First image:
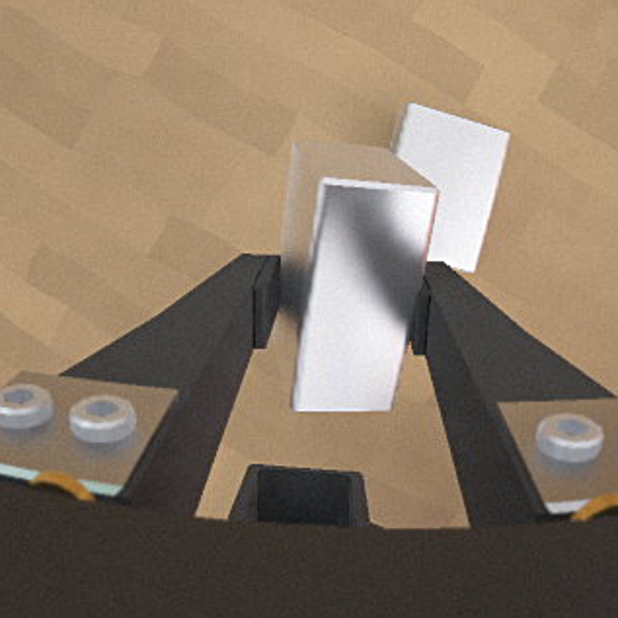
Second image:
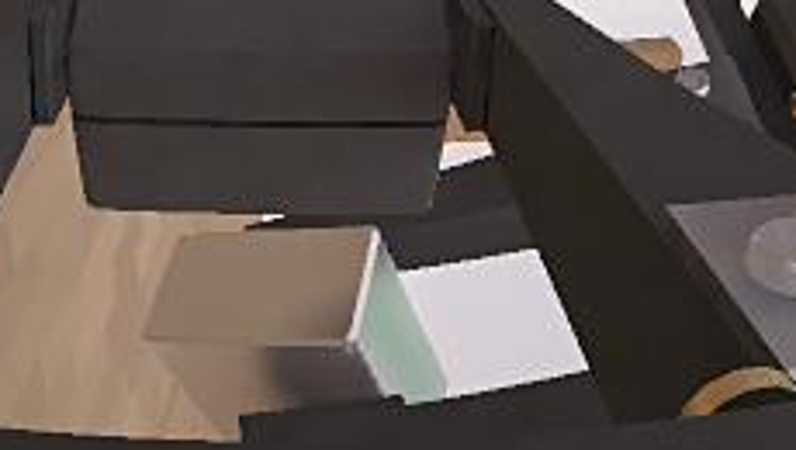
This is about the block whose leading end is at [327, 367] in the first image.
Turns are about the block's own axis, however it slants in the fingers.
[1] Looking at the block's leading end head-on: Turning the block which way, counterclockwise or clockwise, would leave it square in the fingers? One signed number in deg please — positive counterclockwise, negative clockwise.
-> 13
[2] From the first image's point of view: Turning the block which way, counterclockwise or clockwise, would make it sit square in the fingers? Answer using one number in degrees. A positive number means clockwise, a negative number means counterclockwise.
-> 13
